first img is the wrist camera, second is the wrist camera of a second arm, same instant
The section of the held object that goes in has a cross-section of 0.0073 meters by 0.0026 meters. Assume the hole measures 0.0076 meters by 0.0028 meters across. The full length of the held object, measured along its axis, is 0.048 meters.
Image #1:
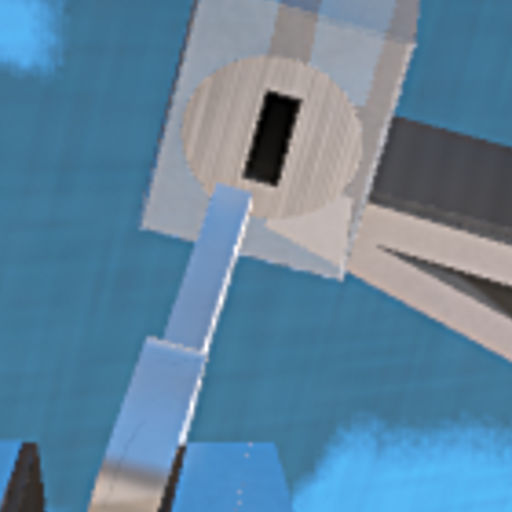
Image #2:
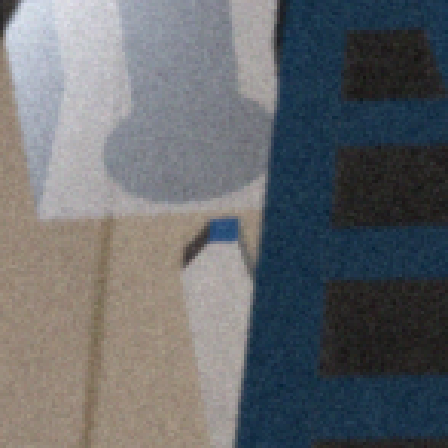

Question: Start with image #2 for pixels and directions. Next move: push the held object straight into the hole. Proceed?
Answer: No. Tilt the held object's tail end 3 degrees nearer to the camera, pivoting on its tip. Shift the held object 2 mm to the left and 2 mm nearer to the camera. Then push it straight in.
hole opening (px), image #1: (271, 138)
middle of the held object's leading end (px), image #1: (230, 211)
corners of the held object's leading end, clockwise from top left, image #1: (215, 193), (251, 203), (244, 229), (209, 219)
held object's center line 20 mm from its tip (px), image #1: (181, 358)
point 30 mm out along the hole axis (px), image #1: (230, 346)
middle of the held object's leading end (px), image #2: (224, 230)
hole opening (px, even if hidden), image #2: (192, 144)
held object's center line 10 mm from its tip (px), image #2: (238, 321)
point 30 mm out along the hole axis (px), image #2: (228, 432)
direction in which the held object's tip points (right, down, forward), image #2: [-0.05, -0.85, -0.53]
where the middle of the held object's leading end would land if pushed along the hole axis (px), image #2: (211, 128)
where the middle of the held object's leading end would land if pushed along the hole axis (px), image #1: (244, 148)
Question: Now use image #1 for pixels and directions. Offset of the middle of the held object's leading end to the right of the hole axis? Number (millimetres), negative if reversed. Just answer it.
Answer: -2
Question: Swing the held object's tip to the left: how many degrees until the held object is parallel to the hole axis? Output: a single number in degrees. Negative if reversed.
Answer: 3
